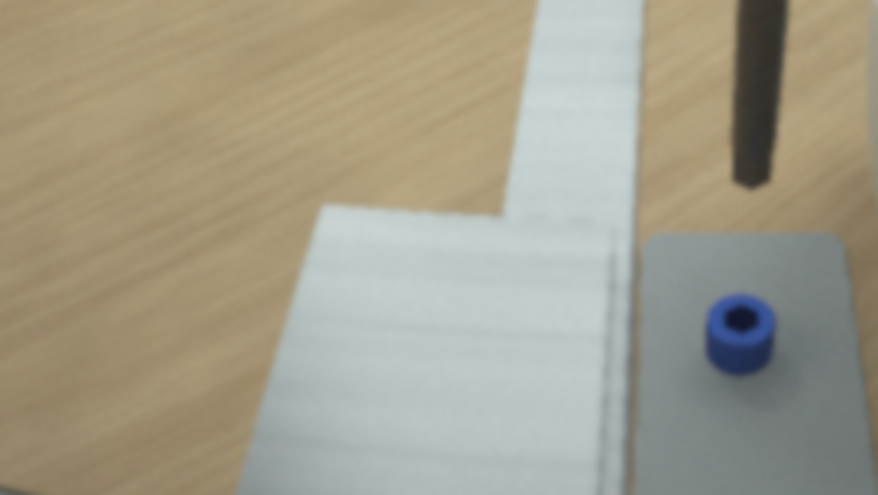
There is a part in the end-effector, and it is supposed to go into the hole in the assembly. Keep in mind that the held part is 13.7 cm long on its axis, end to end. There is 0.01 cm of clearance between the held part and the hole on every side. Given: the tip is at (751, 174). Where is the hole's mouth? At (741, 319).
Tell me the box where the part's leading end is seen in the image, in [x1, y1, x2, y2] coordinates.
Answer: [734, 159, 768, 189]
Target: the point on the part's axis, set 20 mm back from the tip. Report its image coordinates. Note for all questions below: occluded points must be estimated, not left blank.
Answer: (755, 108)
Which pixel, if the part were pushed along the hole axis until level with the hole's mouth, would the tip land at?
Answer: (741, 319)
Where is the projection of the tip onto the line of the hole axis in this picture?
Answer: (750, 174)
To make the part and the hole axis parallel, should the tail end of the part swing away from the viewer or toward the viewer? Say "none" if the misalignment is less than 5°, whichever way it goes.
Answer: Away
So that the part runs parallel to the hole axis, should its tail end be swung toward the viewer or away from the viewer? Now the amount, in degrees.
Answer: 13.5° away
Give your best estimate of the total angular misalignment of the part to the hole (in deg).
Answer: 13.5
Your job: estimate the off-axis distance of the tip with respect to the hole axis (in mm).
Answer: 0.1
